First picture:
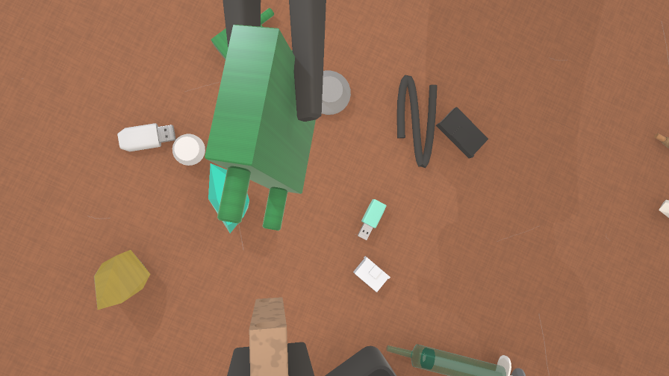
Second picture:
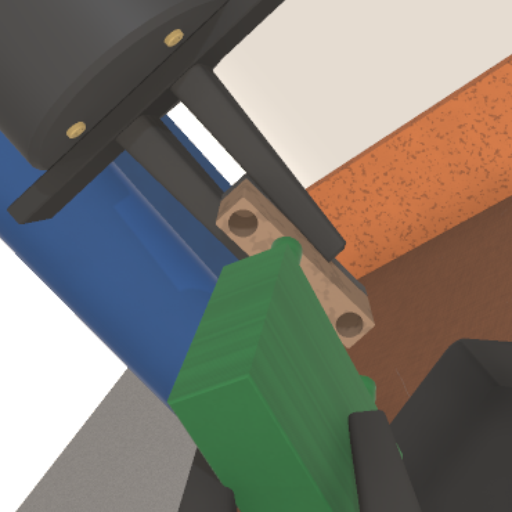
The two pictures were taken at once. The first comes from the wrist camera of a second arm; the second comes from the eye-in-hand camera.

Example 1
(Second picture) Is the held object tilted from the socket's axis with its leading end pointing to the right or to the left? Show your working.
Leading end at [325, 320]
50 mm back along its center line: [295, 499]
If it were straight, that would be at [343, 458]
The difference has a component of 52.2 px to the left
At about 6.31 px/mm, that's 52.2 / 6.31 = 8.3 mm
Its rear end leans asin(8.3 / 50) = 10° that way, so its leading end points to the right
=> right
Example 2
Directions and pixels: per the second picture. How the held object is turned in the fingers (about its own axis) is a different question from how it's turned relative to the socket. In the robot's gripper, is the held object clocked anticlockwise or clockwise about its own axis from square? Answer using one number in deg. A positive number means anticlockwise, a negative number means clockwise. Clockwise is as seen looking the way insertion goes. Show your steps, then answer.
Across its leading end, its midline runs from [312, 324] to [339, 315]
Square in the fingers, that would run from [310, 319] to [340, 320]
So it's rolled about 23° anticlockwise
=> 23
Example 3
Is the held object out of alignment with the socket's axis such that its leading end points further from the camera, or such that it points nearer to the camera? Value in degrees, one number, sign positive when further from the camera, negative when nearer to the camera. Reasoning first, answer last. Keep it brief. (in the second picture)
Leading end at [325, 320]
50 mm back along its center line: [295, 499]
If it were straight, that would be at [343, 458]
The difference has a component of 38.2 px further from the camera
At about 5.4 px/mm, that's 38.2 / 5.4 = 7.1 mm
Its rear end leans asin(7.1 / 50) = 8° that way, so its leading end points nearer to the camera
=> -8
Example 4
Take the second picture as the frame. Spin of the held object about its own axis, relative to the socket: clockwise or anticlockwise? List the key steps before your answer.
Across its leading end, its midline runs from [312, 324] to [339, 315]
Matched to the socket, that would run from [314, 328] to [336, 311]
So it's rolled about 18° clockwise
=> clockwise
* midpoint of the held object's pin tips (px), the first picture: [252, 226]
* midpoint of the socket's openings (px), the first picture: [268, 310]
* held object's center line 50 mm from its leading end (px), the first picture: [281, 79]
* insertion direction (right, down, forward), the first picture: [0.04, 1.00, -0.08]
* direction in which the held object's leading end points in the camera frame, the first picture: [-0.17, 0.98, -0.12]
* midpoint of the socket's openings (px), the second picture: [297, 275]
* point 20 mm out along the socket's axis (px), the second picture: [299, 309]
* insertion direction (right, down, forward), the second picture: [-0.14, -0.25, 0.96]
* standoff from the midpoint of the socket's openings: 26.5 mm
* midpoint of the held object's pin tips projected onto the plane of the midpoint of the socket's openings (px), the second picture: [319, 273]
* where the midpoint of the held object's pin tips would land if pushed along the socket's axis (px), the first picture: [255, 309]
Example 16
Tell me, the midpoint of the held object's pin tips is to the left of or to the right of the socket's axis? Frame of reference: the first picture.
left
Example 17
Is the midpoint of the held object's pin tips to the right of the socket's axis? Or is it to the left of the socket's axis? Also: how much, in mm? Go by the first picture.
left, 4.2 mm
